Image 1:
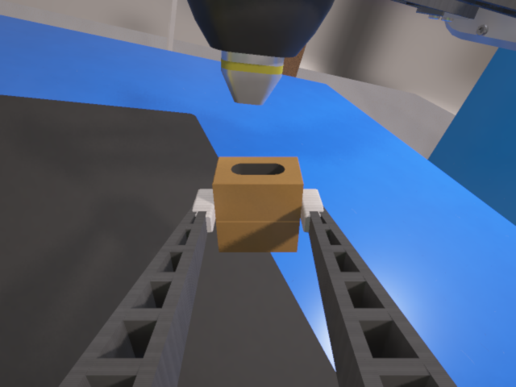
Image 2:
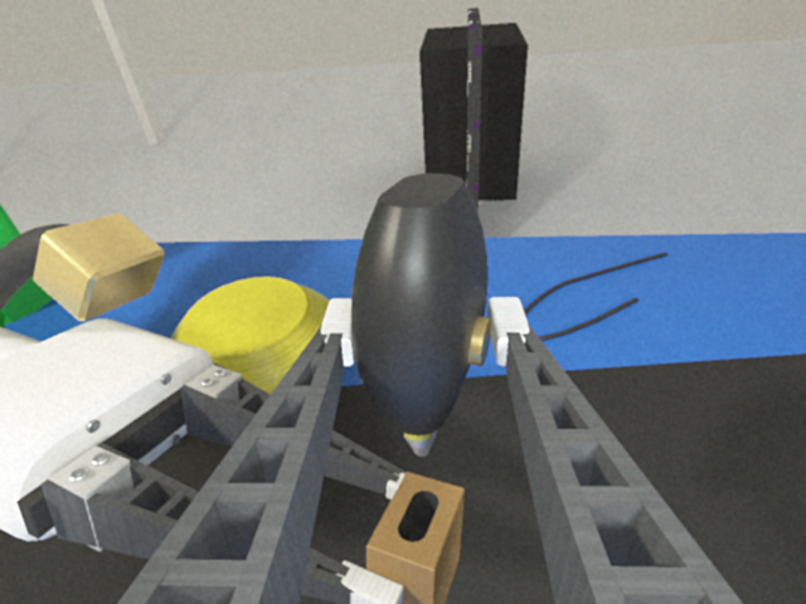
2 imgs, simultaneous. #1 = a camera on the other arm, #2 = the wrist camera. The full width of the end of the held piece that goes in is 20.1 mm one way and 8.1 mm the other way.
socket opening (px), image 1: (258, 168)
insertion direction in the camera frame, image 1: [0.00, 0.83, 0.56]
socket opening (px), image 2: (418, 514)
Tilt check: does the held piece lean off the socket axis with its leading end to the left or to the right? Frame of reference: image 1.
left
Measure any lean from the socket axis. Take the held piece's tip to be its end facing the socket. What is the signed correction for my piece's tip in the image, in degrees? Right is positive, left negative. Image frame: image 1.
6°
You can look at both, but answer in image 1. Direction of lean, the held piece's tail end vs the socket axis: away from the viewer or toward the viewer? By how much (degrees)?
0°
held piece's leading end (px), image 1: (248, 102)
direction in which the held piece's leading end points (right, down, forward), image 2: [0.03, 0.87, 0.49]
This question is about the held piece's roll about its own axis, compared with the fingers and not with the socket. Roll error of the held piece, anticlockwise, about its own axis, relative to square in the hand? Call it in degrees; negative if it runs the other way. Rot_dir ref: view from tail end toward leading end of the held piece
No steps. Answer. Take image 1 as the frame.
-19
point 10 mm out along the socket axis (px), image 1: (258, 145)
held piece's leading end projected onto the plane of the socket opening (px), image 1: (249, 168)
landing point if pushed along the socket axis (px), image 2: (422, 507)
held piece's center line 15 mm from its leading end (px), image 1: (252, 56)
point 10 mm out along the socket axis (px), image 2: (419, 491)
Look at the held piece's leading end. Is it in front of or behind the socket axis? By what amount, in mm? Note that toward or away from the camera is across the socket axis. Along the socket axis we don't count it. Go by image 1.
behind, 0.2 mm
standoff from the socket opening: 26.4 mm
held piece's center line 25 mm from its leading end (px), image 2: (424, 379)
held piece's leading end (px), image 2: (425, 443)
